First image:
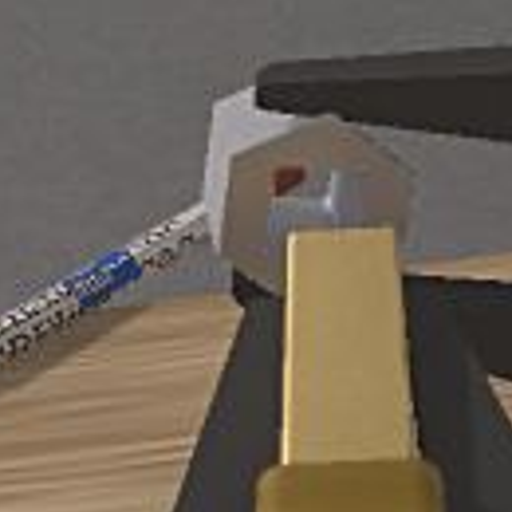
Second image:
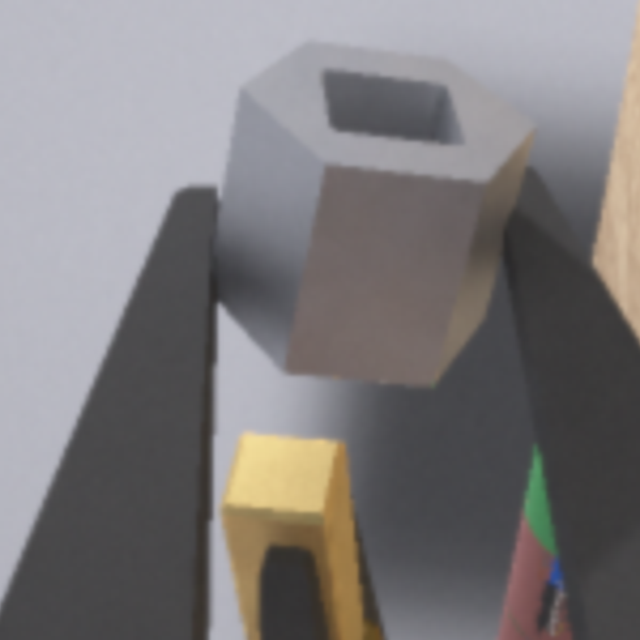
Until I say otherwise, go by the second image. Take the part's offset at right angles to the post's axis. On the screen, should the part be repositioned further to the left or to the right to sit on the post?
It should be repositioned further to the left.
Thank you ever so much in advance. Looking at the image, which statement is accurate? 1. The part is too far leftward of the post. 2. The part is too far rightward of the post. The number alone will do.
2
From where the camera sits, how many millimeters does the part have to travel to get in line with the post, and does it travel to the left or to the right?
9 mm, to the left
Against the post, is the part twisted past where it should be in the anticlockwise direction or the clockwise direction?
anticlockwise
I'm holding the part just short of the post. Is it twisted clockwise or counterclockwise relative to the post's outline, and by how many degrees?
Counterclockwise, 13.3 degrees.
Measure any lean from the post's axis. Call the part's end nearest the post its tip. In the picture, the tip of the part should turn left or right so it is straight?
right
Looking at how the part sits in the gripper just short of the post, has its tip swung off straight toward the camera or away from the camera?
Its tip has swung 7.2° toward the camera.
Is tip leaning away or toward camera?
toward
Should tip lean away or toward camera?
away
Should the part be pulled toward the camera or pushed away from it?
pulled
